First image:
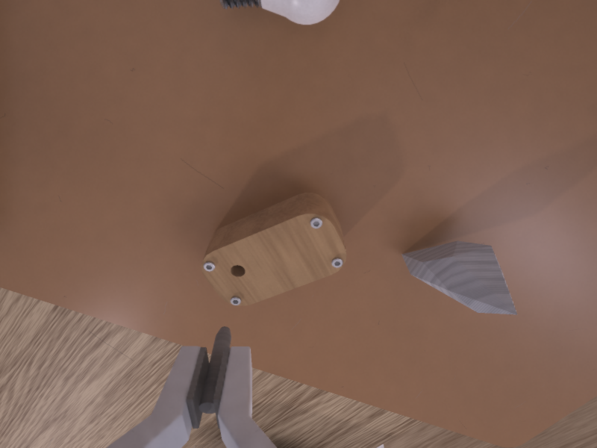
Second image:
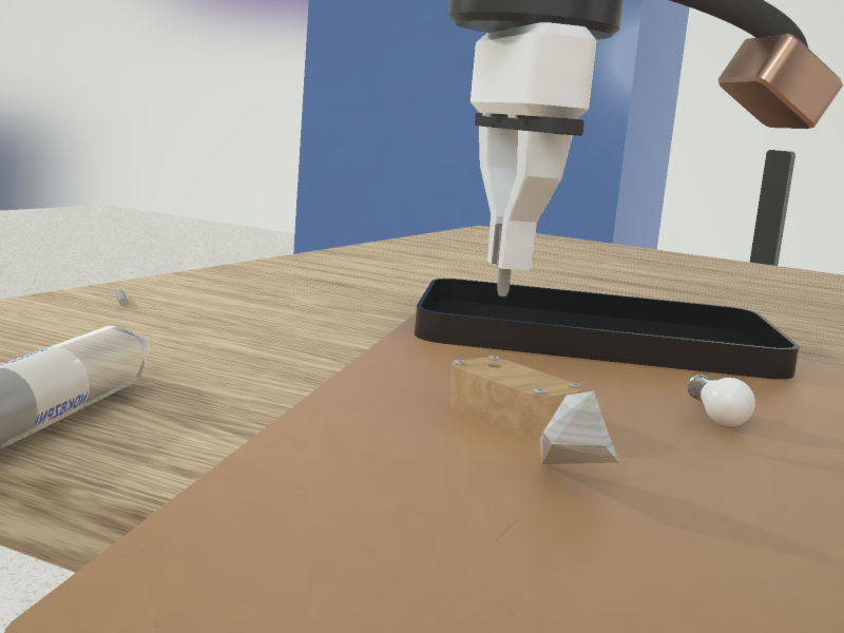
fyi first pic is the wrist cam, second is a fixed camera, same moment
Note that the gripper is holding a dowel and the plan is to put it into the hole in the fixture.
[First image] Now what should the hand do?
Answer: It's lined up and straight, so guide it straight in.
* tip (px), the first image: (225, 329)
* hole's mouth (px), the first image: (237, 271)
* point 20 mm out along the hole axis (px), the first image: (230, 305)
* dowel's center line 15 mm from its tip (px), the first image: (217, 367)
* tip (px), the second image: (502, 295)
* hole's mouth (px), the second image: (495, 366)
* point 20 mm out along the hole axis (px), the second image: (499, 322)
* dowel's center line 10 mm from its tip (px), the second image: (504, 273)
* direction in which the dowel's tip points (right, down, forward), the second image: [-0.08, 0.98, 0.21]
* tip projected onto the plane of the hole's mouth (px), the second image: (495, 366)
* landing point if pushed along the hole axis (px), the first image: (237, 271)
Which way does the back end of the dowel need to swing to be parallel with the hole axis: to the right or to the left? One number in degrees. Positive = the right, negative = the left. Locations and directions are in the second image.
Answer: 0
